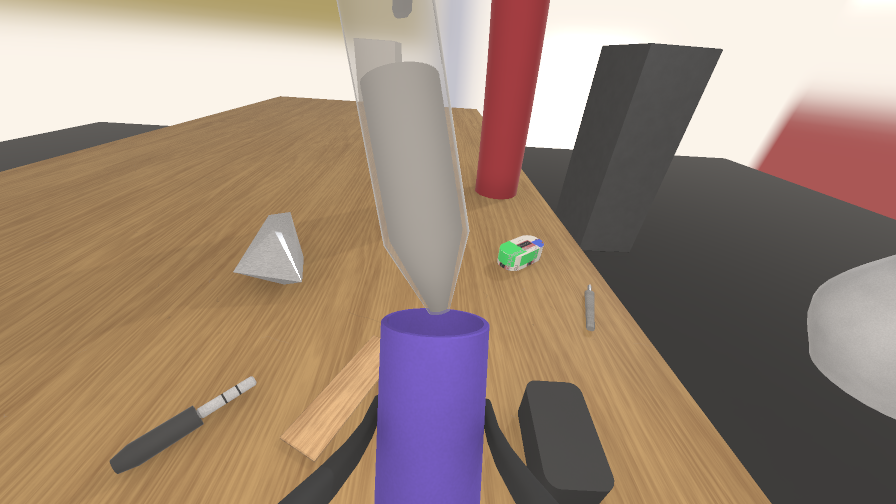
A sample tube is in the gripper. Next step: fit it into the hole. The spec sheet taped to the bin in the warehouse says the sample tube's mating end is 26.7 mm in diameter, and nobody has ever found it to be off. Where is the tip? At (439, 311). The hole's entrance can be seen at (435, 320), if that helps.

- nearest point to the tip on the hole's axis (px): (436, 312)
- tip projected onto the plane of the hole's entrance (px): (438, 318)
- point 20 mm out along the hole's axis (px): (438, 256)
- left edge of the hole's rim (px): (387, 318)
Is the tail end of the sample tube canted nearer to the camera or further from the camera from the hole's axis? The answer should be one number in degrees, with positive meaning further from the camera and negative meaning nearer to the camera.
-6
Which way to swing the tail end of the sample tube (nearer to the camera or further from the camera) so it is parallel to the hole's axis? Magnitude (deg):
further, 6°
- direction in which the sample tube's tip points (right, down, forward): [0.16, 0.98, 0.15]
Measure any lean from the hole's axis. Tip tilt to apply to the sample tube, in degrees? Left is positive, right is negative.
+12°
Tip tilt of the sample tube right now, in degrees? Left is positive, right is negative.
-12°
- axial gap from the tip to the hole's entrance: 2 mm
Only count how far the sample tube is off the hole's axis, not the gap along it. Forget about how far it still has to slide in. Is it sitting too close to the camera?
No
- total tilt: 13°
